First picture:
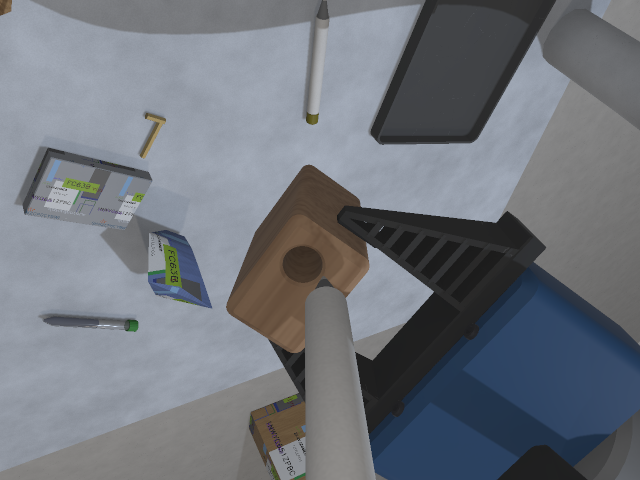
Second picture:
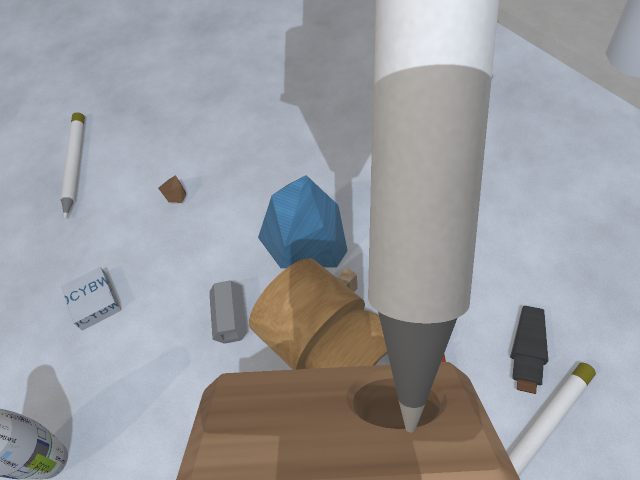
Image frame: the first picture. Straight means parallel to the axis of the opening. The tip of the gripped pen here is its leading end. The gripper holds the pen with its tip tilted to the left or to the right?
The tip is tilted to the left.
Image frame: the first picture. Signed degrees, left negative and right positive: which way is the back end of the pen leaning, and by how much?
+3°
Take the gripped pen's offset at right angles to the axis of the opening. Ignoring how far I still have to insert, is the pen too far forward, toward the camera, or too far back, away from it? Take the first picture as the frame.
It's too far back.
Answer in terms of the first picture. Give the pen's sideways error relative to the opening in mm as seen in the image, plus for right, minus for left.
+6.0 mm
